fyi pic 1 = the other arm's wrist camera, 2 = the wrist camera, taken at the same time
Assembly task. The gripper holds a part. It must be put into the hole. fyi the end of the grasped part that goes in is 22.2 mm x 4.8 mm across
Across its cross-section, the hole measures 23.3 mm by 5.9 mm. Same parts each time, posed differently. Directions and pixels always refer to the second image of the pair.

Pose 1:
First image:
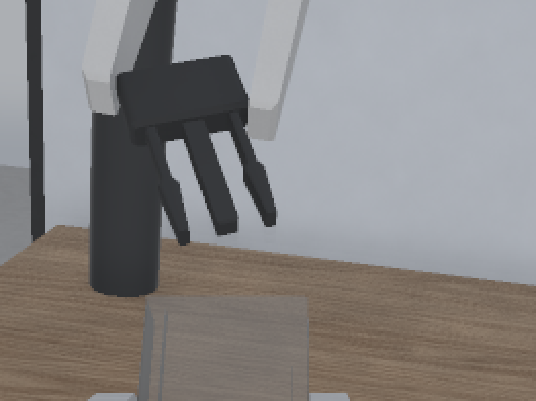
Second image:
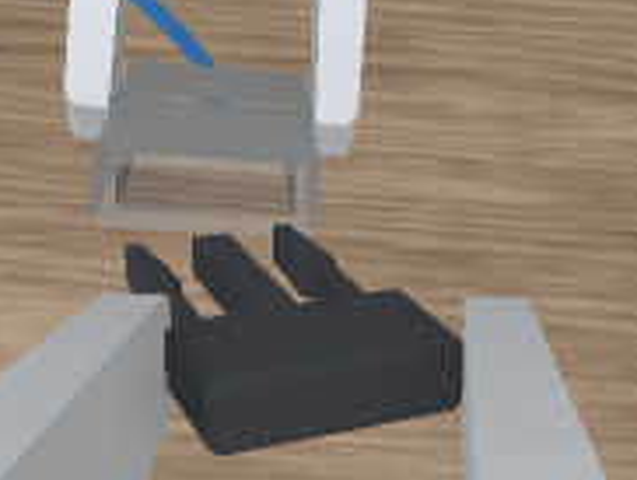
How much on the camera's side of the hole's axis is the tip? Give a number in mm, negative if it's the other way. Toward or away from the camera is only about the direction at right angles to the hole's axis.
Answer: -1.9

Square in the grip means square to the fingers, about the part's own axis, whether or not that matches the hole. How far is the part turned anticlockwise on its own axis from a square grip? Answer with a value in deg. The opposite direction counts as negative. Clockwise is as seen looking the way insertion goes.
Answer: -1

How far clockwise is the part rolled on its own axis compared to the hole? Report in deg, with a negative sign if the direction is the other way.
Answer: -6
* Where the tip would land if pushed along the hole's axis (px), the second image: (213, 205)
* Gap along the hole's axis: 19.6 mm

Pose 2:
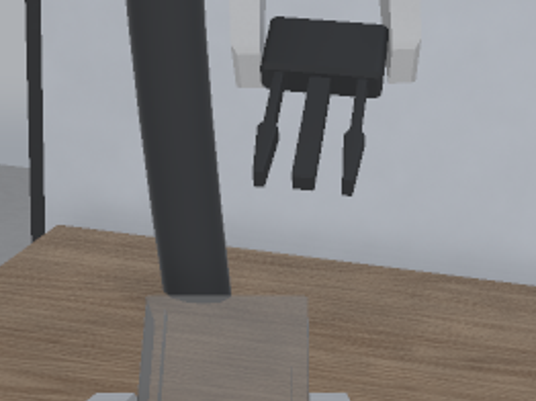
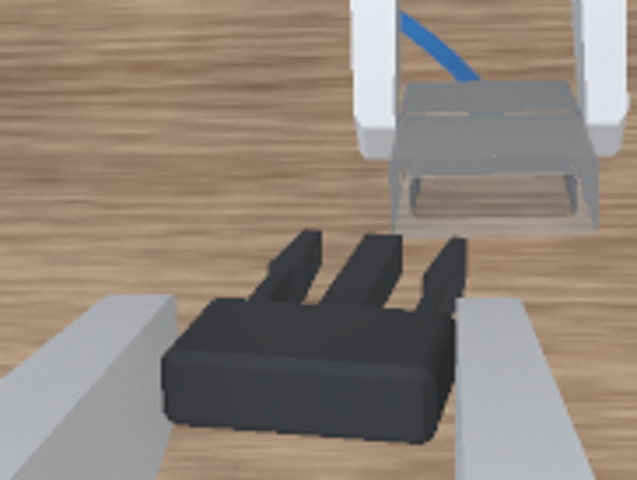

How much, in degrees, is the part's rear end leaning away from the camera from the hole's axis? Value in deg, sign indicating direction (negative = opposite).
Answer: 2

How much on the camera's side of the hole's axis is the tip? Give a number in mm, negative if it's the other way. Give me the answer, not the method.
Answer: 0.3

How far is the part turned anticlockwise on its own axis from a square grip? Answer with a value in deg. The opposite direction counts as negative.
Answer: 0

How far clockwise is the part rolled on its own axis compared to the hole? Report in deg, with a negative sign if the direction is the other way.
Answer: 2
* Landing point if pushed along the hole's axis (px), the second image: (395, 190)
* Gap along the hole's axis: 28.1 mm

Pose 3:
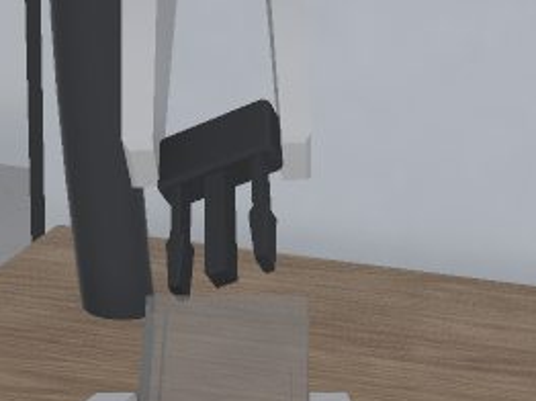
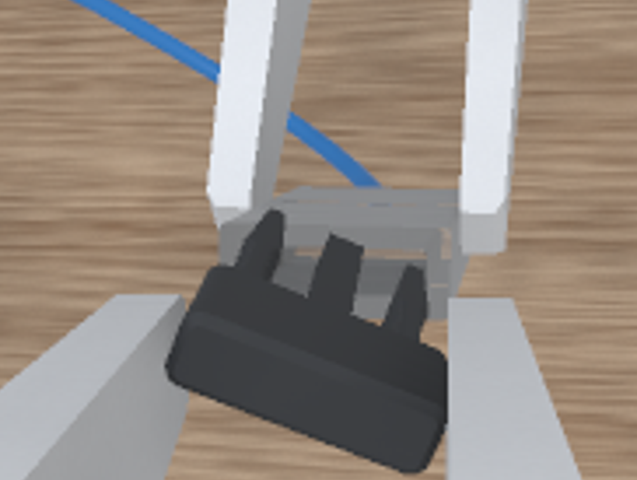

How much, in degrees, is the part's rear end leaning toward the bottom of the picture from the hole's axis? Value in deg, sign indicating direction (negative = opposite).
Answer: 10

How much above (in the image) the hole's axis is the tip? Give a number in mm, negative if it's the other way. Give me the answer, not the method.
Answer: 2.6

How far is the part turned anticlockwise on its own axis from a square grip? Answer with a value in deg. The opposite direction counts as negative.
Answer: -23

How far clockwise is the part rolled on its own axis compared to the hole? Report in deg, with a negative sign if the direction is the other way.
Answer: 23
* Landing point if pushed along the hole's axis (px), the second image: (345, 250)
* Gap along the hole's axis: 5.3 mm

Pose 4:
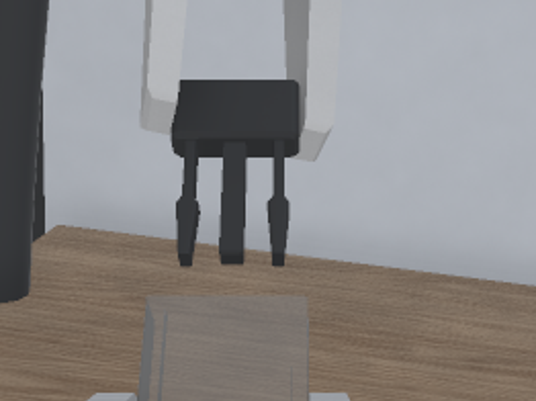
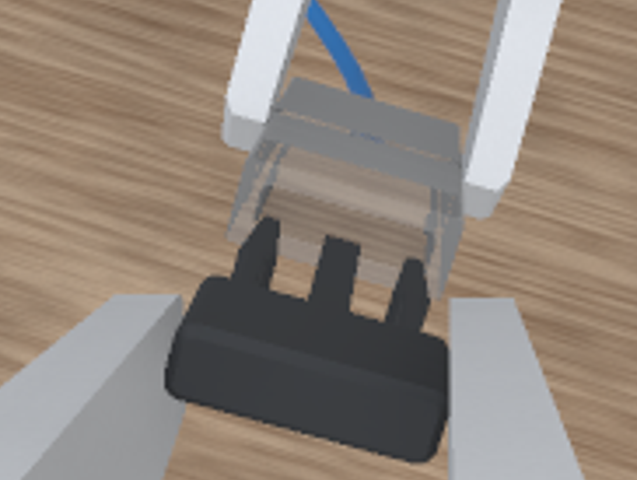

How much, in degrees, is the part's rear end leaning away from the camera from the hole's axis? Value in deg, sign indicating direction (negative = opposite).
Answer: 0

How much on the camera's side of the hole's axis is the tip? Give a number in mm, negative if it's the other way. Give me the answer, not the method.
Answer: 0.0

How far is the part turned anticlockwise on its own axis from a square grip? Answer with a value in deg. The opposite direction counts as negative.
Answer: -16

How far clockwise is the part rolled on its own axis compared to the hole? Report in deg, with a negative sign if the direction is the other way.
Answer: 0
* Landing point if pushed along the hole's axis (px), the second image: (344, 230)
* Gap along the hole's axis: 11.1 mm

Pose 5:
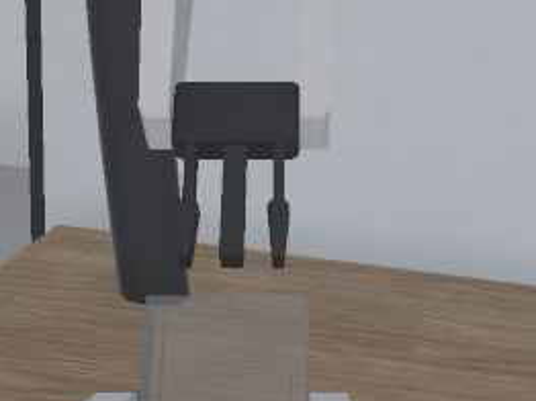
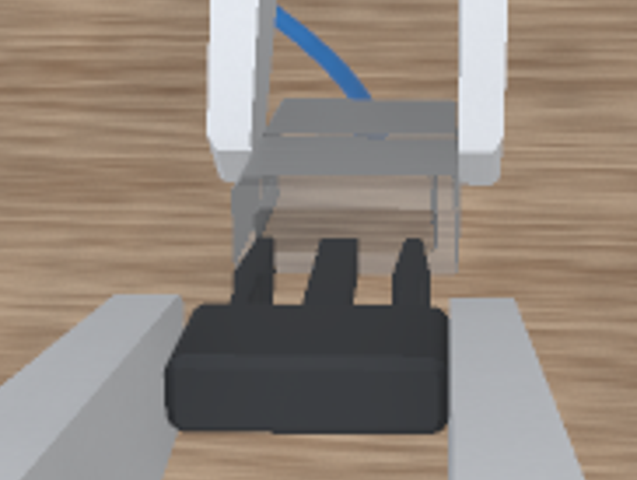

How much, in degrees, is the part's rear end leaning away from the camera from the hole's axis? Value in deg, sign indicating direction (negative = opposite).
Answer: 0

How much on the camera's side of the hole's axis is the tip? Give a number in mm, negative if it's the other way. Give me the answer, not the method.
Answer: 0.0

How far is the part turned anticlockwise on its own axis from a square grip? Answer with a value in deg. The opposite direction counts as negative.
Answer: 0

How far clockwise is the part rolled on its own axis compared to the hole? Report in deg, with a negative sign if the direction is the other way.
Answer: 0
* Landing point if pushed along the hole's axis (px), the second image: (345, 231)
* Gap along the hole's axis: 10.6 mm

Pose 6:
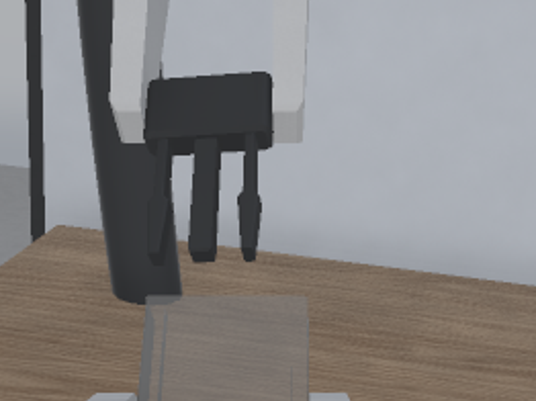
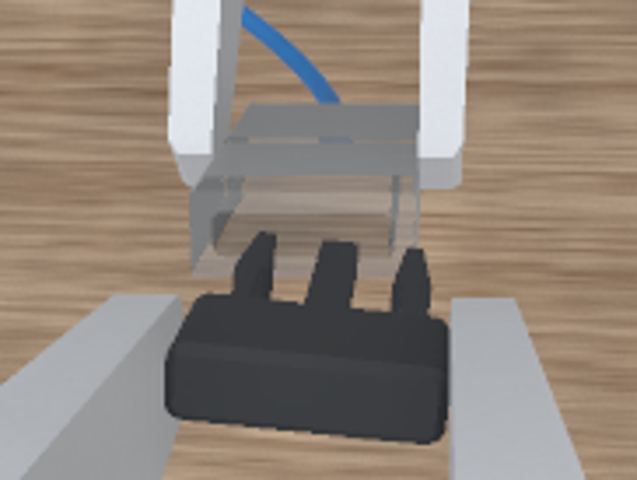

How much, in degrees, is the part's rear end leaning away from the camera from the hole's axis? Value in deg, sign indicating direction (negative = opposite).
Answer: -1

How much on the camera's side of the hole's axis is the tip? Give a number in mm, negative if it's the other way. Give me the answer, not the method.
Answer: 2.1

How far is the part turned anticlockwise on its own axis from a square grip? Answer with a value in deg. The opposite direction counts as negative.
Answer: -6

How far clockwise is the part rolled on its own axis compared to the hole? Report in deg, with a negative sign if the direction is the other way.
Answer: 6
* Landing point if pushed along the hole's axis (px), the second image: (346, 231)
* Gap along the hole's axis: 11.4 mm
